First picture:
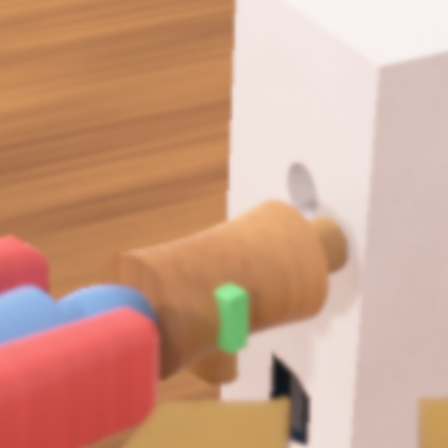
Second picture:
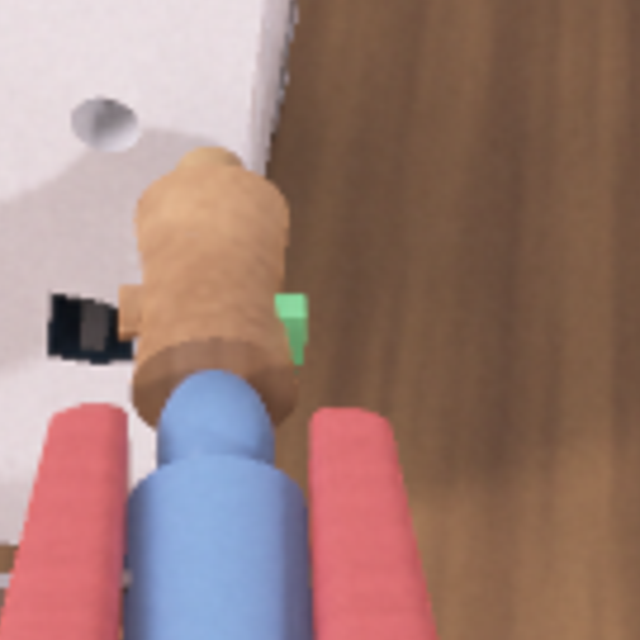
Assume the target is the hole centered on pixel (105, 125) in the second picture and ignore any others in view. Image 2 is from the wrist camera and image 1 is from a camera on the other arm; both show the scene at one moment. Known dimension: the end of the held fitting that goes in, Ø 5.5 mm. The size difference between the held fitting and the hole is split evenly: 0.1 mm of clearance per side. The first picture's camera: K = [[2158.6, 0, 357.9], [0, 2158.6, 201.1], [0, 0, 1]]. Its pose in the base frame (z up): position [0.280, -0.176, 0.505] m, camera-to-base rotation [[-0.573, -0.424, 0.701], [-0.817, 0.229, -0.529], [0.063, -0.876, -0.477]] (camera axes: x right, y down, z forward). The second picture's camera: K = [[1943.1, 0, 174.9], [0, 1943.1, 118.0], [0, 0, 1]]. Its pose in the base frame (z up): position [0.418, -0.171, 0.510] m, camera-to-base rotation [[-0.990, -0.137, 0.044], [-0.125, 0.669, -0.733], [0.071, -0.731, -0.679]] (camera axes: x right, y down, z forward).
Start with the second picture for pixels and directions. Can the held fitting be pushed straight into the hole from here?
Not yet. Tilt the held fitting's rear end 9° left, pivoting on its tip. Shift the held fitting 8.9 mm left. Then push it straight in.
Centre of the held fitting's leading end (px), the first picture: (330, 243)
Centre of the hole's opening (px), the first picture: (302, 190)
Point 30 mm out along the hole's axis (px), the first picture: (20, 261)
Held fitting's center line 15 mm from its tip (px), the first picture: (205, 291)
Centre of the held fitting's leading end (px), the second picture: (210, 169)
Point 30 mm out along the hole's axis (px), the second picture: (25, 419)
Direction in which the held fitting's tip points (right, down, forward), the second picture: [0.00, -0.68, 0.73]
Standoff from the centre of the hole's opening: 2.3 mm
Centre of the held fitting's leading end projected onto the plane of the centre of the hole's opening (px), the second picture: (214, 149)
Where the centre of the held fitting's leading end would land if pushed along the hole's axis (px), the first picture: (351, 237)
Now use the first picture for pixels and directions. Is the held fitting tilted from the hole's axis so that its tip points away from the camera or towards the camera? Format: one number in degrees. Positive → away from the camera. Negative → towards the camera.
+7
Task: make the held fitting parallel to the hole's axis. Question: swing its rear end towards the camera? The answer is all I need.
No
